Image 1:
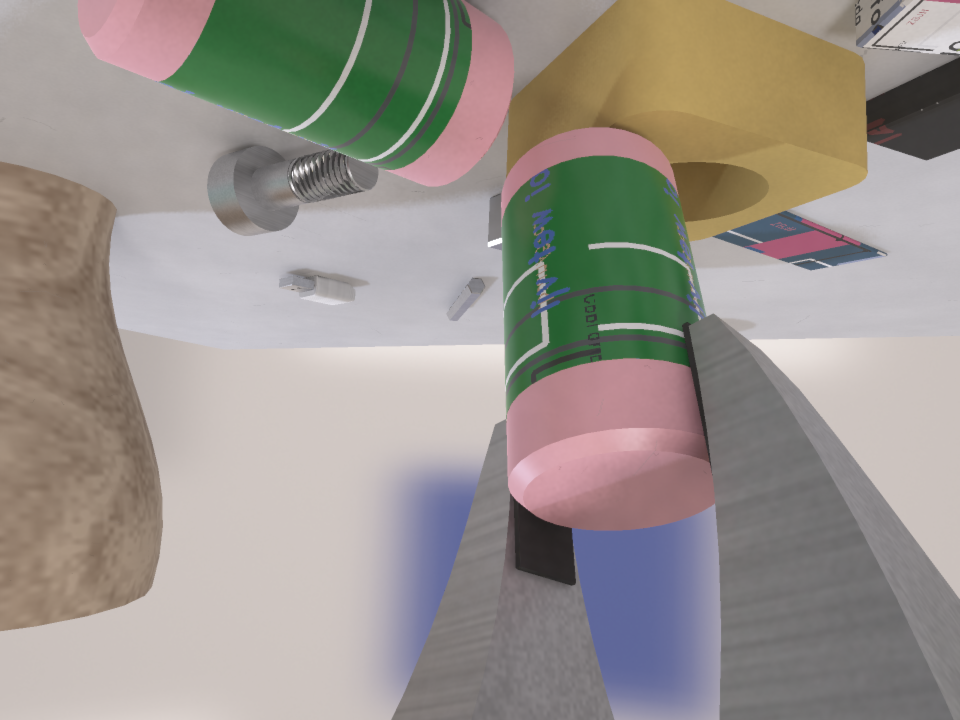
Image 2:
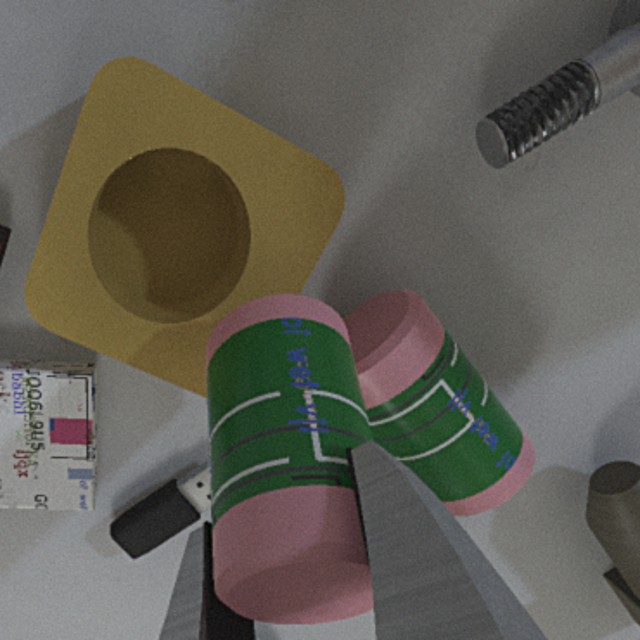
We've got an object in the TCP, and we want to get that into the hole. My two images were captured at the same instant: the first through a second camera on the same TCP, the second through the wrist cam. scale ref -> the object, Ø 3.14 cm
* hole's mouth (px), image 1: (679, 195)
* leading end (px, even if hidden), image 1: (585, 191)
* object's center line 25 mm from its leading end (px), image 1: (598, 296)
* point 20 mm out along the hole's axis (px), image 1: (679, 286)
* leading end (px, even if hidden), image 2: (274, 345)
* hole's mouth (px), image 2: (169, 241)
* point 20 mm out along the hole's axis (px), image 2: (173, 255)
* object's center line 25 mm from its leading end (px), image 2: (286, 433)
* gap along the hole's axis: 8.0 mm
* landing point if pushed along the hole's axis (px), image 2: (268, 336)
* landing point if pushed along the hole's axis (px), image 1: (586, 149)

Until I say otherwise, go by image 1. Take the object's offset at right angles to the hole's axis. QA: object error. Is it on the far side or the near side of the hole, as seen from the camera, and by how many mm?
Near side, 25.5 mm

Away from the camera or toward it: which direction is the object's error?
Toward the camera.

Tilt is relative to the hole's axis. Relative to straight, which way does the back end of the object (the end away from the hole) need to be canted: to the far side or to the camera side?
Far side

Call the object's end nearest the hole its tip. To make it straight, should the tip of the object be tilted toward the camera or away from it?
The tip should be tilted 26° toward the camera.

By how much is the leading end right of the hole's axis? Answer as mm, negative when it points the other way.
-18.3

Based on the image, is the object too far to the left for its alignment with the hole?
Yes

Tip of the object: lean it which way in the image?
Right
